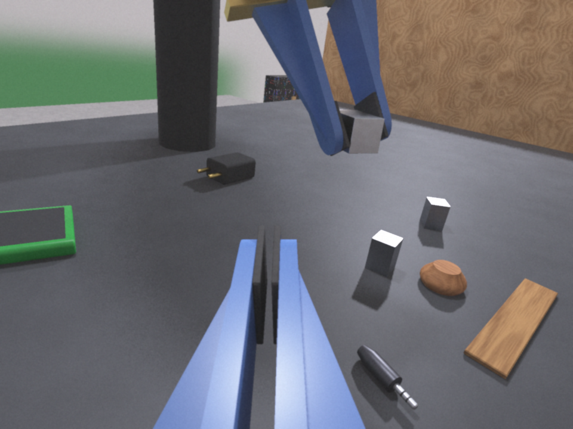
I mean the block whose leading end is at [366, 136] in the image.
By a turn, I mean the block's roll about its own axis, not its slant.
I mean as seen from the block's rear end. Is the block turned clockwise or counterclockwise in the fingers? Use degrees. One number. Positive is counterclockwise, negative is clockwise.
14
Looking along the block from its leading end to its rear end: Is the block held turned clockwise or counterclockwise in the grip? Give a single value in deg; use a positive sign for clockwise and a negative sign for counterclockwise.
14
